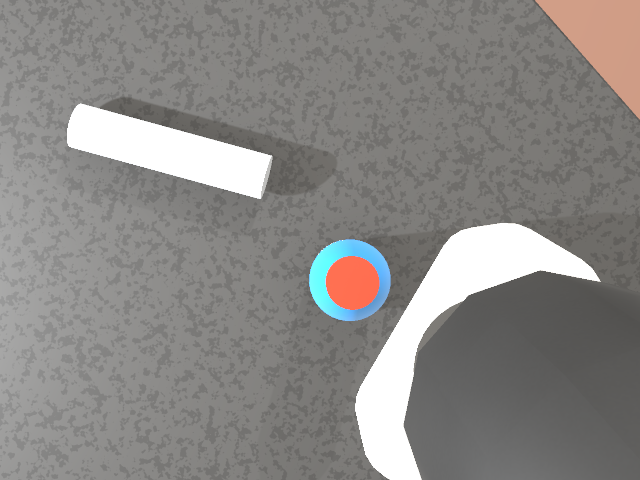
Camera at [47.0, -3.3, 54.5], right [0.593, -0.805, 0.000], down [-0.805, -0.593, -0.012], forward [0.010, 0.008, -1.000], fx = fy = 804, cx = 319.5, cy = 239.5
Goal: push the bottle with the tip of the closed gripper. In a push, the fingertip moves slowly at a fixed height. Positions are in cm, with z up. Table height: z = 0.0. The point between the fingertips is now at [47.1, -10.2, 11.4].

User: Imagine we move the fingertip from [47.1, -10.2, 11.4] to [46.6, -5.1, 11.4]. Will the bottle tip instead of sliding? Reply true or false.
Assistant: true
